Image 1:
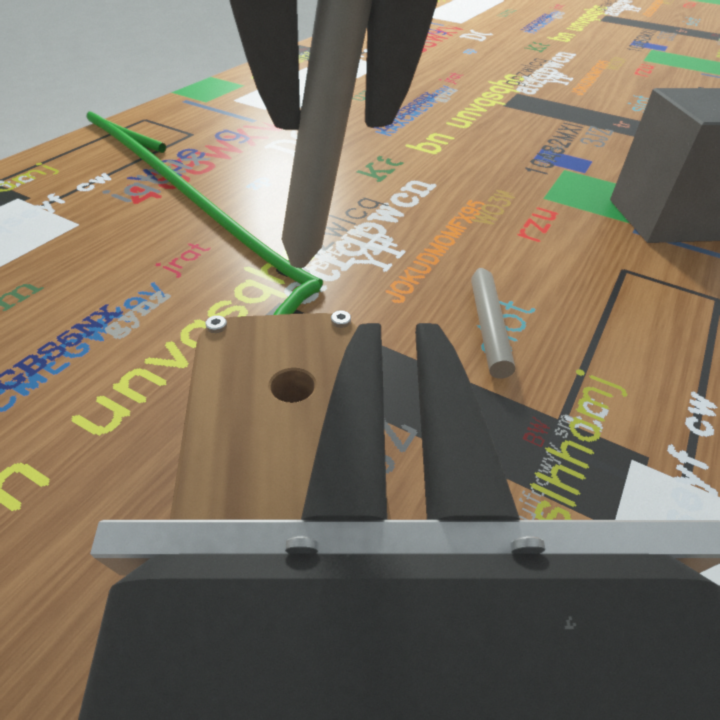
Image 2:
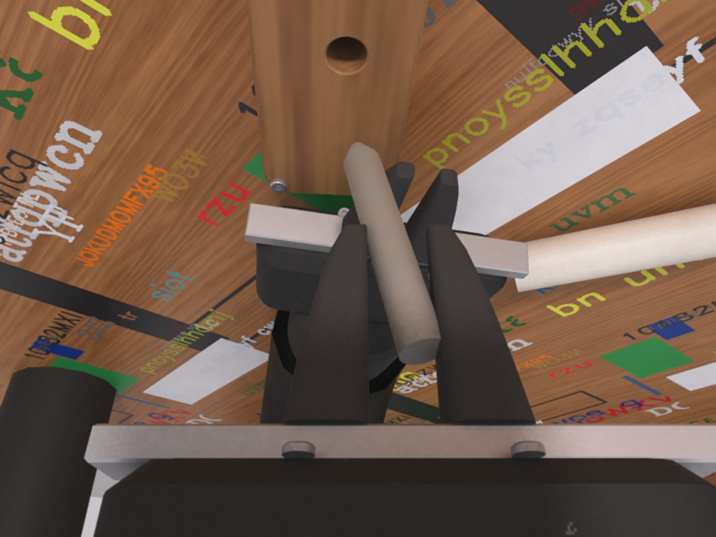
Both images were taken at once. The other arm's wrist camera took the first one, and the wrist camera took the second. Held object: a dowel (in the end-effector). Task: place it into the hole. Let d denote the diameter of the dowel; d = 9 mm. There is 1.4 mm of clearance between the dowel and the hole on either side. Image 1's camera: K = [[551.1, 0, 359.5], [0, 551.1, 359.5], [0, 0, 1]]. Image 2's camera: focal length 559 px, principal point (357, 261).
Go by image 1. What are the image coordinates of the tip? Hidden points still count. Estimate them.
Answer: (297, 264)
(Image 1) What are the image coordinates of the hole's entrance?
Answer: (292, 384)
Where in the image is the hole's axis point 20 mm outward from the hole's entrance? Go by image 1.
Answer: (288, 328)
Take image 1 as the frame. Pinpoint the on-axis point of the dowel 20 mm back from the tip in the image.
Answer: (313, 175)
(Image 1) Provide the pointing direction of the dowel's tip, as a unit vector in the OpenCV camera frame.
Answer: [-0.22, 0.78, 0.59]
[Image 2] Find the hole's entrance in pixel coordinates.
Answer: (346, 56)
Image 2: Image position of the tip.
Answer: (357, 148)
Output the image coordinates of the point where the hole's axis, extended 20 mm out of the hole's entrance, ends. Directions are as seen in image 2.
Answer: (345, 102)
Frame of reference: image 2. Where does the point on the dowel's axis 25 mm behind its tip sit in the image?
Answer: (380, 220)
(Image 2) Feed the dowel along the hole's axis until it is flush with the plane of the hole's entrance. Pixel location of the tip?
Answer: (357, 54)
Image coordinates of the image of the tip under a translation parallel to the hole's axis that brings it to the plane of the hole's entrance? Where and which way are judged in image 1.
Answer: (303, 381)
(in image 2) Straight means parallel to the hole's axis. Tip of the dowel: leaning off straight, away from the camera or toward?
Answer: Away
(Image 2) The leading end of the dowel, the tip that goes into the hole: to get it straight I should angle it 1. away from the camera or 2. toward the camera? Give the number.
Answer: 2
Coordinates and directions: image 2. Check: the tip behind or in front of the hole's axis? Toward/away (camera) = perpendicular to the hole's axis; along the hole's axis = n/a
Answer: in front
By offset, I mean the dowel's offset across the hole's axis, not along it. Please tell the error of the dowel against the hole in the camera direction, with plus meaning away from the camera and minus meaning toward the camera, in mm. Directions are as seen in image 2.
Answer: -0.8 mm
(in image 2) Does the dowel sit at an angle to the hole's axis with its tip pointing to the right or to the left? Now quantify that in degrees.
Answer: 12° left
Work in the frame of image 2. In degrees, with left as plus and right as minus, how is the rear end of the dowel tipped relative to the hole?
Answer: -12°
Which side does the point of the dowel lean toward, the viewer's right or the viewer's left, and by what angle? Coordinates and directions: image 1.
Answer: The viewer's left, 11°
